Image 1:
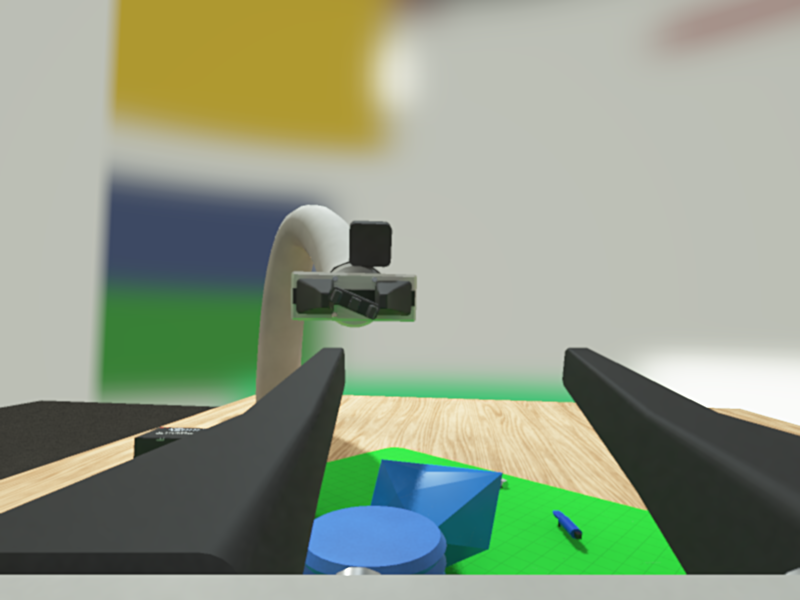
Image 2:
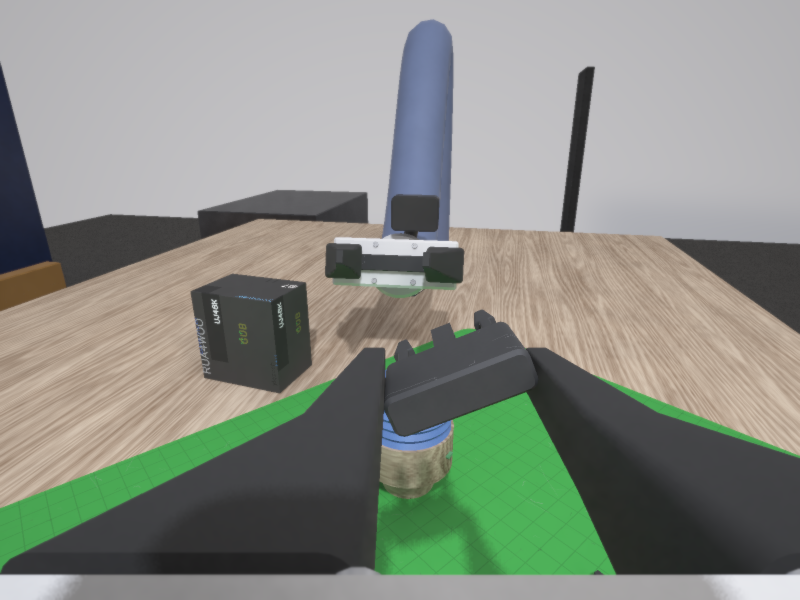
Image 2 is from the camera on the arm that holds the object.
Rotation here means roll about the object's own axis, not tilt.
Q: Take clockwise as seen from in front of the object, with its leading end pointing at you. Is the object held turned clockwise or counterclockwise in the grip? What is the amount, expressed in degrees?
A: 22.7° clockwise
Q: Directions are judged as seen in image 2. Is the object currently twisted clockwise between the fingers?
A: No
